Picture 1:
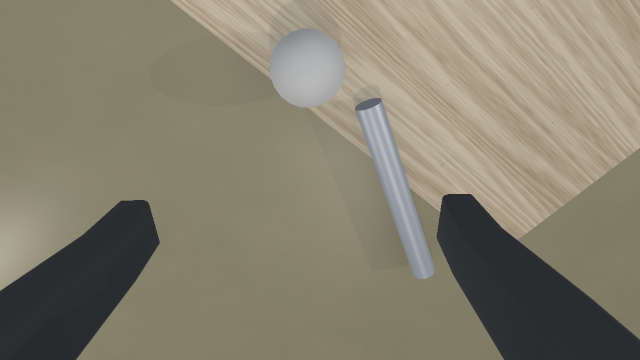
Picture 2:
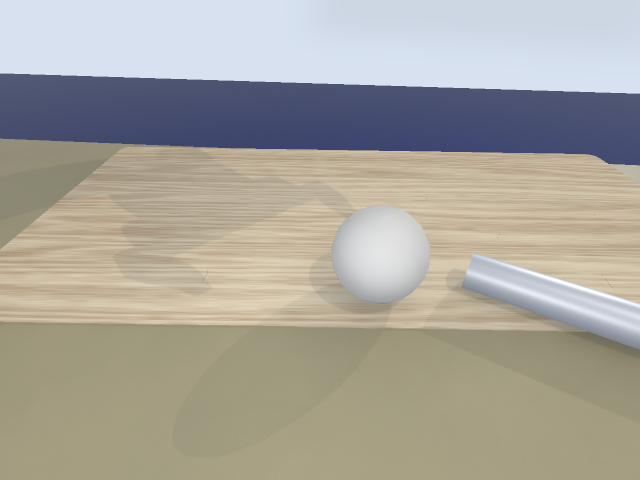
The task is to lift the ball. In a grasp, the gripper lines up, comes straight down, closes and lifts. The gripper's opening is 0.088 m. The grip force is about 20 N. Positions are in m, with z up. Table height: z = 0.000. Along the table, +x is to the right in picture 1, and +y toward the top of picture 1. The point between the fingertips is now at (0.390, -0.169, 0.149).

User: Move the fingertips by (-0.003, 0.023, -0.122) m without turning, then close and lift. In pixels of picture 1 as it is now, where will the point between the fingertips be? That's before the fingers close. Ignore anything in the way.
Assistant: (303, 65)

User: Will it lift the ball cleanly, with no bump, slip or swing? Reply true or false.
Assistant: true
